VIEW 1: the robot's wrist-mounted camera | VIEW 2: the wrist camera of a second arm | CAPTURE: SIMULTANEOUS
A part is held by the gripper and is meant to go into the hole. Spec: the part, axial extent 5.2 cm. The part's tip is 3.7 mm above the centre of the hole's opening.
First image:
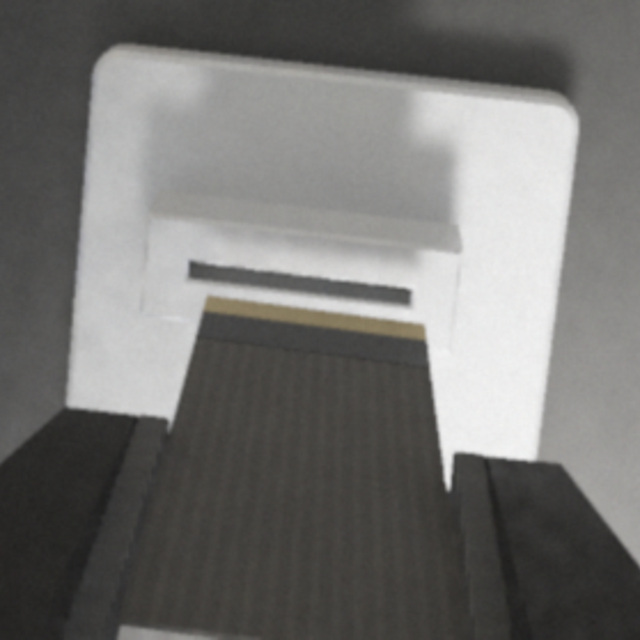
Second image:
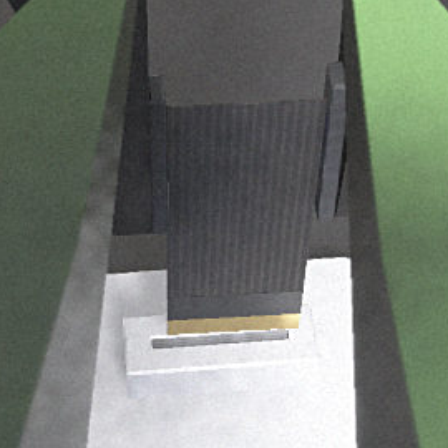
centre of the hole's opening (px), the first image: (299, 284)
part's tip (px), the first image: (315, 312)
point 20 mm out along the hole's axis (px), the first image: (286, 372)
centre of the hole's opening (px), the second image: (220, 337)
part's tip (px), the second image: (232, 330)
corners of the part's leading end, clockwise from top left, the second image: (168, 331), (296, 324), (297, 328), (168, 335)
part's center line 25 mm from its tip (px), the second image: (239, 232)
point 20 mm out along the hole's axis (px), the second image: (222, 265)
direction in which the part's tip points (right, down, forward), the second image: [0.00, 0.67, 0.74]
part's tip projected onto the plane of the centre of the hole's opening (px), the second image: (232, 342)
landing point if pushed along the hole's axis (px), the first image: (316, 297)
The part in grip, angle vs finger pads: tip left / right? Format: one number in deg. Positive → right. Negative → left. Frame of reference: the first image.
-1
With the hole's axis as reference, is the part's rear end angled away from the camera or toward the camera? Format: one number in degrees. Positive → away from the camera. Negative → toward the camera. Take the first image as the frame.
-1
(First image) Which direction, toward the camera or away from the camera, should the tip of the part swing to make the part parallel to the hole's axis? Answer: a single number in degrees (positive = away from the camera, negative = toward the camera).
-1
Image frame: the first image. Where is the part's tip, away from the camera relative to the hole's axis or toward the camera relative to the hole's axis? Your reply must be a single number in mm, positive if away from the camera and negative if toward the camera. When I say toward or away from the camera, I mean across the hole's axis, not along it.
1.0
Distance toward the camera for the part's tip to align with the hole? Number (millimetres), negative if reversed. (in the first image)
1.0
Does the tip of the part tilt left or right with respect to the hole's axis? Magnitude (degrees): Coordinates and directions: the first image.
left, 1 deg
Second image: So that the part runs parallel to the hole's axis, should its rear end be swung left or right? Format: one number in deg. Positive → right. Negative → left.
-1
